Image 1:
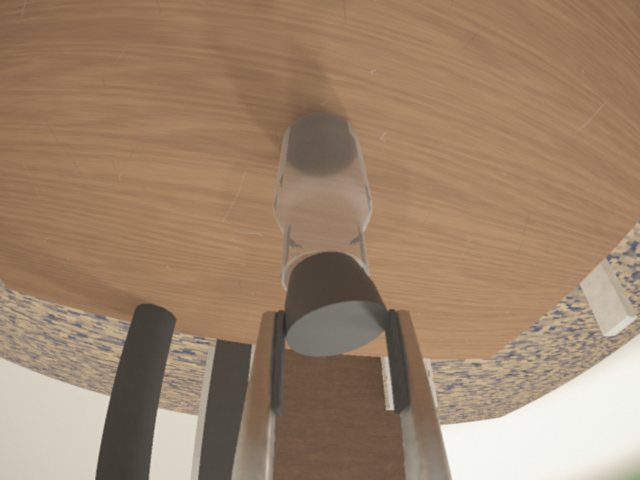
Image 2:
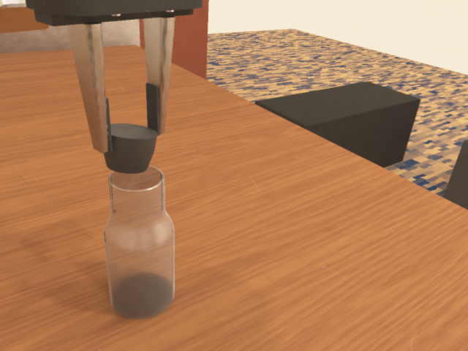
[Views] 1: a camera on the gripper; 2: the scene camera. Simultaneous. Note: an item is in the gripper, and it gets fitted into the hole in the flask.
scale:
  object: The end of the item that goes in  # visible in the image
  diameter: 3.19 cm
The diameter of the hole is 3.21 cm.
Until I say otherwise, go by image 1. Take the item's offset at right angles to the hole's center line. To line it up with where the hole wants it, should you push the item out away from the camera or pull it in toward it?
Push out
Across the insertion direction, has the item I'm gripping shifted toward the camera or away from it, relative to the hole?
It has shifted toward the camera.
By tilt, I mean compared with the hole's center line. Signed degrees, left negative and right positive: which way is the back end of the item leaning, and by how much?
+10°
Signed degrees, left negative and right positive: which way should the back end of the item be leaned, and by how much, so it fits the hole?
-10°
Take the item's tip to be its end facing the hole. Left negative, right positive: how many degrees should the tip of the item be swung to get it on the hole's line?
10°
